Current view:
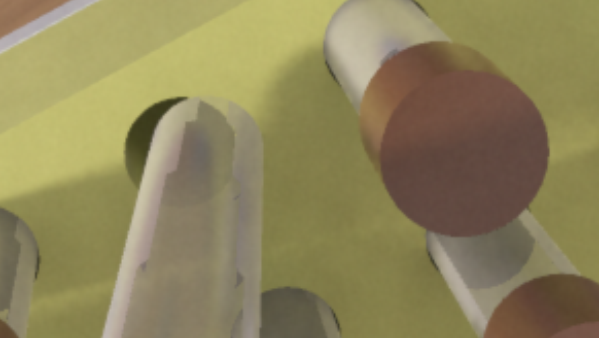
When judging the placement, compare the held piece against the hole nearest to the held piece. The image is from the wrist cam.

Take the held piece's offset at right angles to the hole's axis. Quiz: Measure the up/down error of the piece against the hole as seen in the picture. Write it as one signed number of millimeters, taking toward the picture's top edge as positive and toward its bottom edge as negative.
+2.5 mm
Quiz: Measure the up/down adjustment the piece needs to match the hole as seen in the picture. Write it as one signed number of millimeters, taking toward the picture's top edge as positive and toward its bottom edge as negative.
-2.5 mm
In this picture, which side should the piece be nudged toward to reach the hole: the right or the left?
It should be nudged toward the left.
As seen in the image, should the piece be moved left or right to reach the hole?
Left
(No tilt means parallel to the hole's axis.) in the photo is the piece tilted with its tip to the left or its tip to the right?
right
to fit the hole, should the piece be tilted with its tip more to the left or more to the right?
left
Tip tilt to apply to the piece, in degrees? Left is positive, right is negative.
+5.2°
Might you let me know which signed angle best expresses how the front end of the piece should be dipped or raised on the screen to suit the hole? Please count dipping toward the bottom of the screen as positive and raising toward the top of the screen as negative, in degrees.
+1.8°
